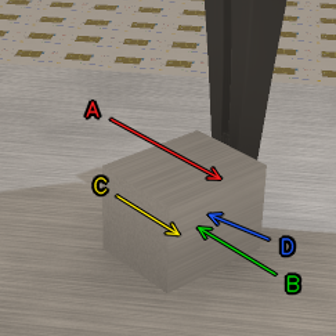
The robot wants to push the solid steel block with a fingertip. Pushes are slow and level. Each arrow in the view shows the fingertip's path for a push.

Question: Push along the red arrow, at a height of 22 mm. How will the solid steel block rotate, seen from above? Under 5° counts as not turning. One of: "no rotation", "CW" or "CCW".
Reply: CW
